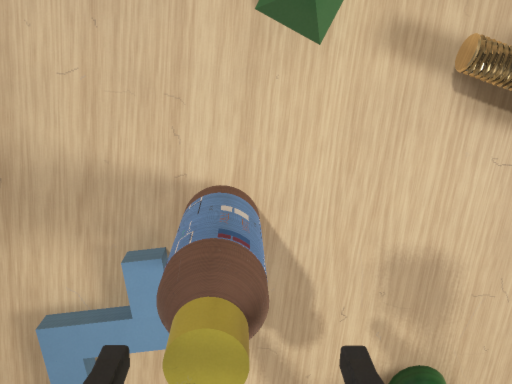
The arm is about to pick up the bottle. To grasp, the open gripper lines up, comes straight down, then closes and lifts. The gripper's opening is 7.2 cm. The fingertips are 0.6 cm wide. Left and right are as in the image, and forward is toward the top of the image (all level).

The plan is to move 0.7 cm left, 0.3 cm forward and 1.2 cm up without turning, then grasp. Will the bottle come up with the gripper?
No

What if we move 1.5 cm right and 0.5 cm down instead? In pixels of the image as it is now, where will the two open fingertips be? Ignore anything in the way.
(176, 346) and (378, 346)

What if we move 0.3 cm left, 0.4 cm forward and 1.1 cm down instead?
(128, 328) and (326, 329)

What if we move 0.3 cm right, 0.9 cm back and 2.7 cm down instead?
(155, 334) and (333, 335)

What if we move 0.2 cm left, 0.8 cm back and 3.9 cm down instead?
(147, 314) and (316, 314)

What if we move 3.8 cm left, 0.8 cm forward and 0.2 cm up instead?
(12, 341) and (230, 342)

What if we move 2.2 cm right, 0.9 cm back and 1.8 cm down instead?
(199, 345) and (384, 346)

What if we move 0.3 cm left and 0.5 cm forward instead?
(120, 343) and (332, 344)

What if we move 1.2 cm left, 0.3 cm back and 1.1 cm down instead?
(104, 345) and (300, 346)
